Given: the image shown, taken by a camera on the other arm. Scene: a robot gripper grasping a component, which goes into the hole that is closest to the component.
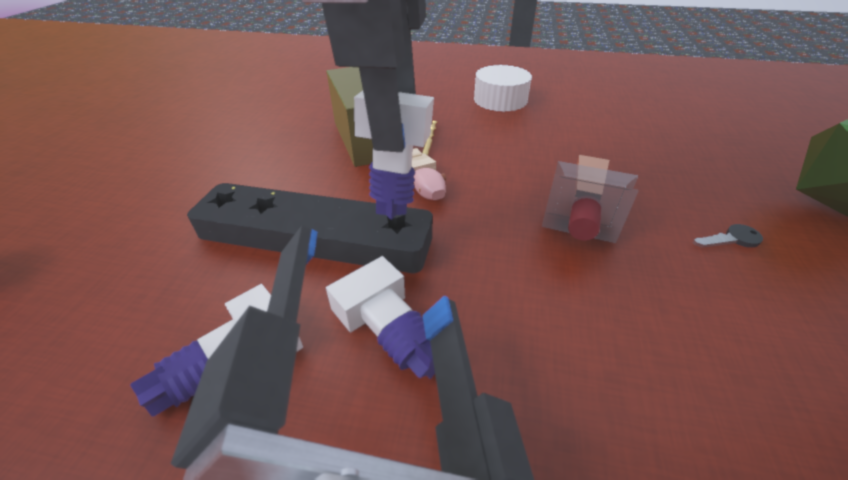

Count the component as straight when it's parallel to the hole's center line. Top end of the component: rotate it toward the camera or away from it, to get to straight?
Toward

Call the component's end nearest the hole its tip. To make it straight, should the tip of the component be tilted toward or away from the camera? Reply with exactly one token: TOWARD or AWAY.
AWAY

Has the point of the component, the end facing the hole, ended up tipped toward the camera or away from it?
Toward the camera

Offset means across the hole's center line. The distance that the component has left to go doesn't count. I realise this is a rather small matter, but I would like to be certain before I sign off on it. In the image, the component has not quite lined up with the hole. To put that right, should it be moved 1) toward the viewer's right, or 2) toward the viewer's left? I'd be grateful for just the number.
1

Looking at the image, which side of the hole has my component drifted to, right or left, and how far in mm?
Left, 3.0 mm

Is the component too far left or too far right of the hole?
left

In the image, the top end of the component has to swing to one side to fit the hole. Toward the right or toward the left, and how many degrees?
Toward the left, 5.5°
